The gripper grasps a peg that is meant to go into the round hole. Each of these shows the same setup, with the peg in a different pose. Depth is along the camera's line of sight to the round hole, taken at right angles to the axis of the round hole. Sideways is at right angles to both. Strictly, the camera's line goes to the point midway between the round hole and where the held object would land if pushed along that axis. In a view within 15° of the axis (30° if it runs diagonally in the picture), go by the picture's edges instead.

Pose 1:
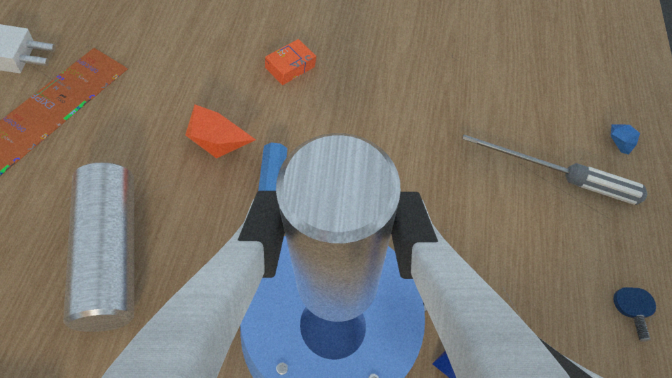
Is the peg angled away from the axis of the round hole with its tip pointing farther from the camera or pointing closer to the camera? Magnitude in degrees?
6° farther
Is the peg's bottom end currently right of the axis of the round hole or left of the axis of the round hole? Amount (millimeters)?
5.8 mm left
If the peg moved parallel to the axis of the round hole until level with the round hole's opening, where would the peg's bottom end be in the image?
[321, 319]

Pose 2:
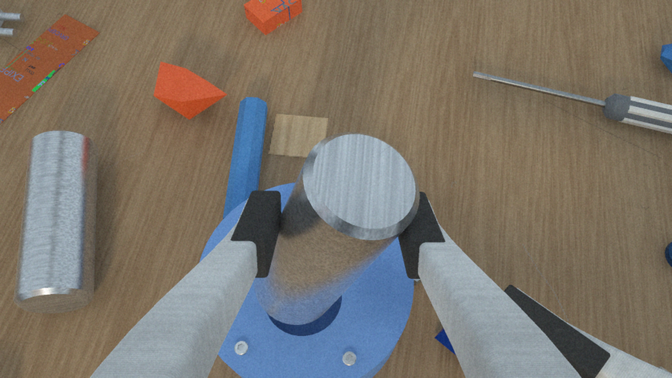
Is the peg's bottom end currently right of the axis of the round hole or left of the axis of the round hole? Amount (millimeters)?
2.5 mm left
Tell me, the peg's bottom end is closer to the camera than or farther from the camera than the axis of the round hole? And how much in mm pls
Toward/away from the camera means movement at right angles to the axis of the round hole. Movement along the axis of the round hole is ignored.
1.2 mm farther
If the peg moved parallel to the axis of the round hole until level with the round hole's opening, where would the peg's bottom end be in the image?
[296, 295]

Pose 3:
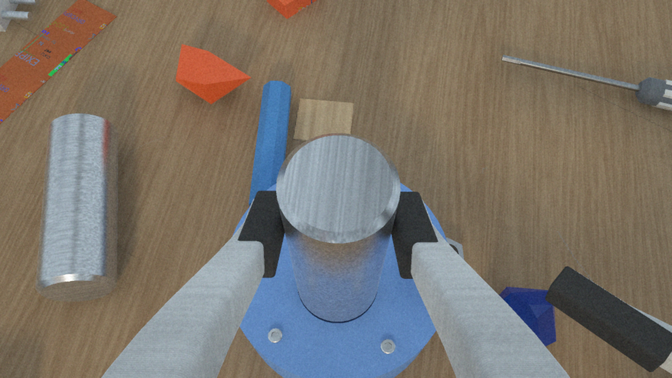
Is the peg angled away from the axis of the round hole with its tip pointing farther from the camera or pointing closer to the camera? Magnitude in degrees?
0°
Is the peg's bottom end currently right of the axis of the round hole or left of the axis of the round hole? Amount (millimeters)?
0.0 mm
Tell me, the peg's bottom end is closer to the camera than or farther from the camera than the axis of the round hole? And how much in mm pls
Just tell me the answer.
0.0 mm
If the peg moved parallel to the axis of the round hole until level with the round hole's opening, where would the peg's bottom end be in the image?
[337, 282]

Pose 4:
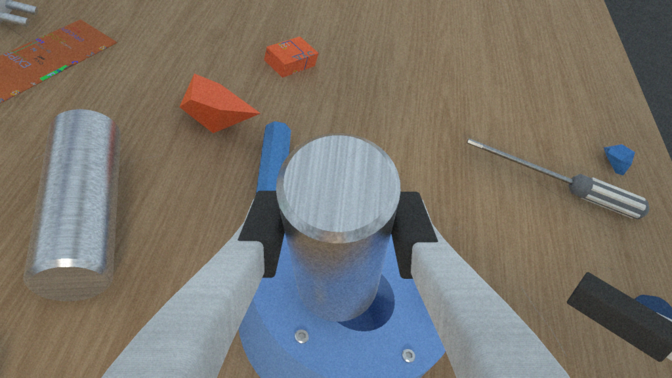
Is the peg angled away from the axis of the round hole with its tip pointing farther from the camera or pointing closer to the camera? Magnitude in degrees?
19° farther
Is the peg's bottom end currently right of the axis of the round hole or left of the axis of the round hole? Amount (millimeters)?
8.9 mm left
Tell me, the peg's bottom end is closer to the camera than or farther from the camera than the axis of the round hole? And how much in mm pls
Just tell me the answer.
4.7 mm closer
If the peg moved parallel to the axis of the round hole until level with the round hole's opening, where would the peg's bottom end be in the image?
[332, 291]

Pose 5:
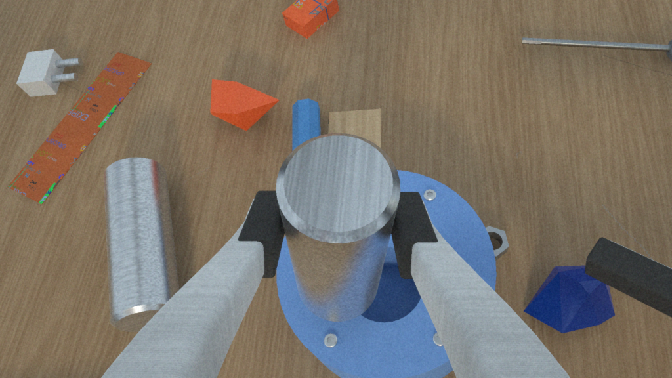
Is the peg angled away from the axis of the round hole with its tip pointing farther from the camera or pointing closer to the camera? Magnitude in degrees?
3° farther
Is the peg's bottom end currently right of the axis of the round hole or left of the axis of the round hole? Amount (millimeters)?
16.4 mm left
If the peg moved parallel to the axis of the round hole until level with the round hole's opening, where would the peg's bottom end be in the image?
[341, 290]

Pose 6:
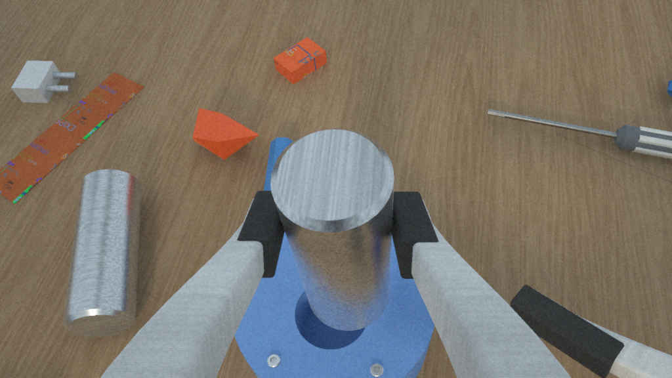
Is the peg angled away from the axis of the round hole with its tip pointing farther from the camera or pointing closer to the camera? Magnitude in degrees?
3° farther
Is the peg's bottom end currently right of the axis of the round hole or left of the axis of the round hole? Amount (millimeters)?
7.6 mm right
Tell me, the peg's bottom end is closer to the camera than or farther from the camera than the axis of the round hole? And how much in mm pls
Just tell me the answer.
2.5 mm closer
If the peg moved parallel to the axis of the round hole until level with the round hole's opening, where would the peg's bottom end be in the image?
[350, 316]

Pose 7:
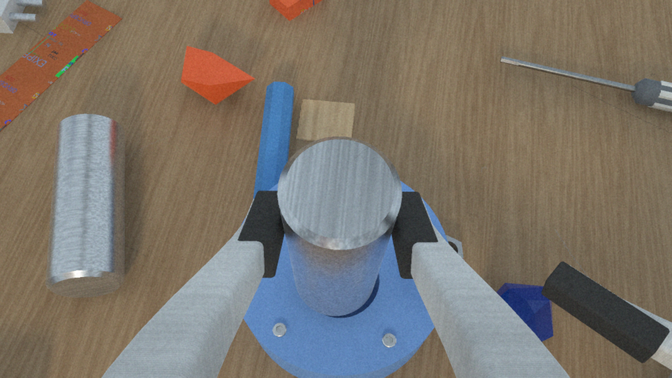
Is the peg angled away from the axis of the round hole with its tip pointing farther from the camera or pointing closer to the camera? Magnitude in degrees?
3° farther
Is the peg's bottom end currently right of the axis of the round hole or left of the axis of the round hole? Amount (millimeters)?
2.0 mm left
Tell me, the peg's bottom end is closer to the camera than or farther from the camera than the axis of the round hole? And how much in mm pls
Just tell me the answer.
0.7 mm closer
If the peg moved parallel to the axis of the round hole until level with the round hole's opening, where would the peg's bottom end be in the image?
[334, 280]

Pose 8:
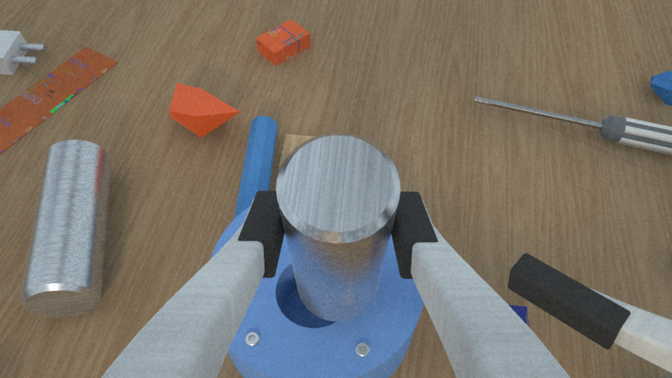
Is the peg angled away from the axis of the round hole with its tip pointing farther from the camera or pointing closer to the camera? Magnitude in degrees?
8° farther
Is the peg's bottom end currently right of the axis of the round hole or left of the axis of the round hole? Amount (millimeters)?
8.7 mm right
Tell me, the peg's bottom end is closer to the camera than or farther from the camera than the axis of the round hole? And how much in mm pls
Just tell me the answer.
0.7 mm closer
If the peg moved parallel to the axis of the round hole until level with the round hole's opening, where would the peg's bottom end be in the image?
[337, 291]
